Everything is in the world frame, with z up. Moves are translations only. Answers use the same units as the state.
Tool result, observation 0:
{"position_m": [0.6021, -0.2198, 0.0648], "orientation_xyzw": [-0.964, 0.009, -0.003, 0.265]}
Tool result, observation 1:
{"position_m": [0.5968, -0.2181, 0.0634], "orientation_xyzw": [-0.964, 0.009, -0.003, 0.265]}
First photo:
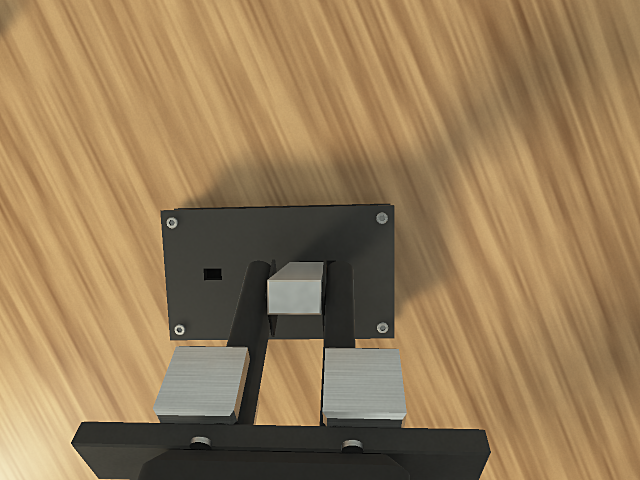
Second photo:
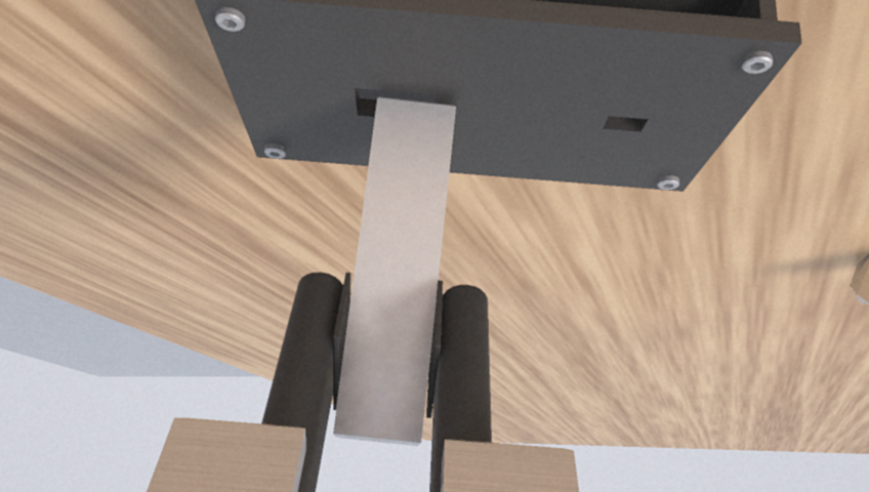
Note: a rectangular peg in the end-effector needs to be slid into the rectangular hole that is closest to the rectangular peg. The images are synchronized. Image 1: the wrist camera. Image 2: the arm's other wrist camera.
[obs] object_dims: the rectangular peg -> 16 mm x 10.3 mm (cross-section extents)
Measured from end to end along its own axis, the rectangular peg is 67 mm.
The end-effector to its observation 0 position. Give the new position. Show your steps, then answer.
Now at [0.5968, -0.2181, 0.0634]
Move by [0.0053, -0.0017, 0.0014]
x: 0.5968 + 0.0053 = 0.6021
y: -0.2181 - 0.0017 = -0.2198
z: 0.0634 + 0.0014 = 0.0648
Answer: [0.6021, -0.2198, 0.0648]
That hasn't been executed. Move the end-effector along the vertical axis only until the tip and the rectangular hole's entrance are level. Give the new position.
[0.5968, -0.2181, 0.0626]
